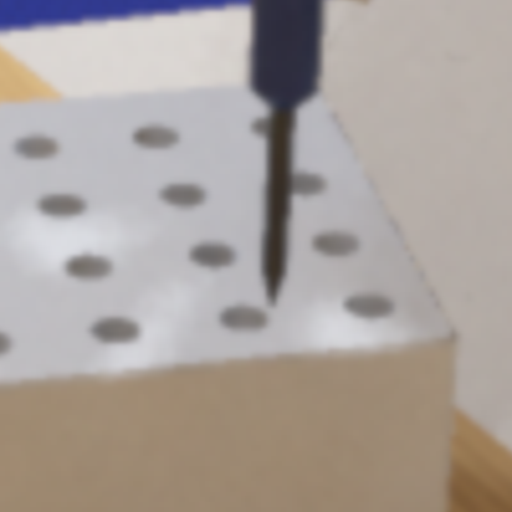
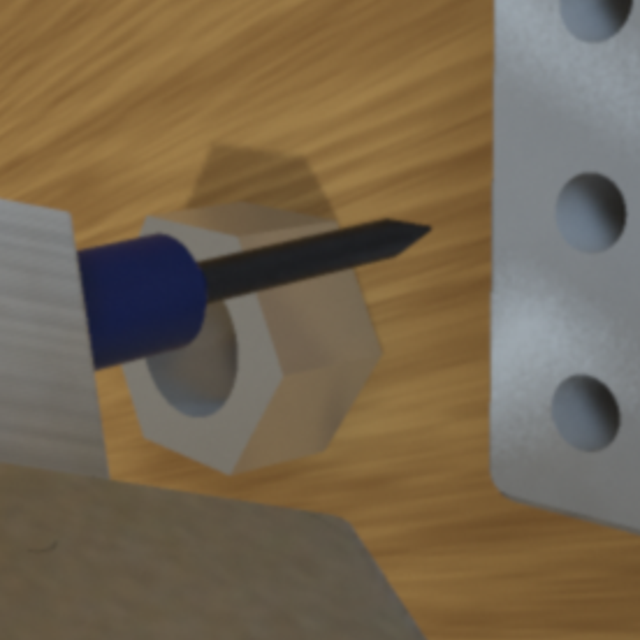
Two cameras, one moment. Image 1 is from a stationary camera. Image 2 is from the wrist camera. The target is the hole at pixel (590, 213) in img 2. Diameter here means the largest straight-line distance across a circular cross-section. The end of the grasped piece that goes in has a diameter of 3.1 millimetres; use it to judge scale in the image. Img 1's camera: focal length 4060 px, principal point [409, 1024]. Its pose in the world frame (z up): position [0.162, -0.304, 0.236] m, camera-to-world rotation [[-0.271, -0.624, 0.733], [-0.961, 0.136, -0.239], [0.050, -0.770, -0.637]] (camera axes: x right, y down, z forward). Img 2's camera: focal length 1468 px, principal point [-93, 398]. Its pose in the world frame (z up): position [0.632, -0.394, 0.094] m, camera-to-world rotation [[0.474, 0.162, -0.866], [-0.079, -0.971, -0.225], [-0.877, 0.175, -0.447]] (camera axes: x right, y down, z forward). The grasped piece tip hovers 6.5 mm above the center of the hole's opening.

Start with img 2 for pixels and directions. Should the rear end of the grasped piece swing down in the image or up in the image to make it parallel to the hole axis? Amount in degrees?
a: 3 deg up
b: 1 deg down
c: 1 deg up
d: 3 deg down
a

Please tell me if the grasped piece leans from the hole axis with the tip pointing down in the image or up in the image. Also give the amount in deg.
up, 3 deg

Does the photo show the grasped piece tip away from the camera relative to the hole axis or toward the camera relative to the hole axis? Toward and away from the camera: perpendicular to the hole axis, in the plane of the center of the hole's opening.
away

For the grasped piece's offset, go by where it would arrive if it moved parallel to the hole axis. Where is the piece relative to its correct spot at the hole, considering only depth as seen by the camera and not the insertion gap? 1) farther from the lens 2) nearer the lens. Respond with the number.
1

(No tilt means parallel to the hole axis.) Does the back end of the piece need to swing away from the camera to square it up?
Yes

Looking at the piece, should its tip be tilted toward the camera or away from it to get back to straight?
toward
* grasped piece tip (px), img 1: [271, 306]
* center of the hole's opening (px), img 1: [243, 318]
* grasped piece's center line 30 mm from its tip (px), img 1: [285, 54]
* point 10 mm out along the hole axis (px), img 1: [245, 241]
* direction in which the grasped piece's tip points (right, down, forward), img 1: [-0.07, 0.80, 0.59]
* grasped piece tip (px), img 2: [429, 228]
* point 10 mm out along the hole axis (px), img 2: [494, 230]
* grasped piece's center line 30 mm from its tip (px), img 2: [123, 301]
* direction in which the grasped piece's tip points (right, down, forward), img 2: [0.85, -0.22, 0.48]
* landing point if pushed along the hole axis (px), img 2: [489, 218]
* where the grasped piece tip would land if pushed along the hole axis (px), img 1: [270, 356]

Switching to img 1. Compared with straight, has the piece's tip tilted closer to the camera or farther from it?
Closer to the camera.

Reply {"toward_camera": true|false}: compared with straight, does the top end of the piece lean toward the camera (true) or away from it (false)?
{"toward_camera": false}

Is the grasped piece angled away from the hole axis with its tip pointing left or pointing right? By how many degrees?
left, 1 deg
